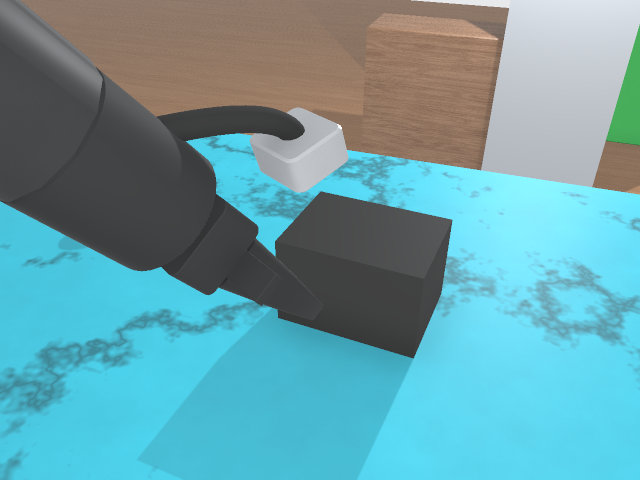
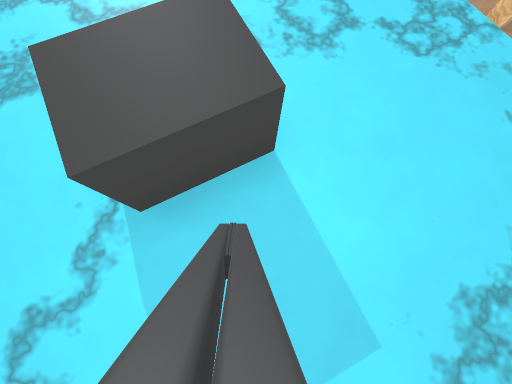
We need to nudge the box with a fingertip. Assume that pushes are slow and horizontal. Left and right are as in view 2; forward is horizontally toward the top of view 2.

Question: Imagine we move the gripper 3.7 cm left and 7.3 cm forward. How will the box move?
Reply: It slides along with almost no turn.

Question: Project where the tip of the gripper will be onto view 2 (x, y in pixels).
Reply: (173, 106)

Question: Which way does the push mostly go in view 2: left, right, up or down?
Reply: up

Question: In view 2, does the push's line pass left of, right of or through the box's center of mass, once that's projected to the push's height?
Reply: Through it

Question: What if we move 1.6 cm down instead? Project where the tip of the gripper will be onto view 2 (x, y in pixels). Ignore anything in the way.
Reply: (235, 236)

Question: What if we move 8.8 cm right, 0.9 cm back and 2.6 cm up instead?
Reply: (460, 248)

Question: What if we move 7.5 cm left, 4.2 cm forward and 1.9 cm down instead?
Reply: (115, 167)

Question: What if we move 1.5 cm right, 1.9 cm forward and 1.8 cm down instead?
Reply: (262, 204)
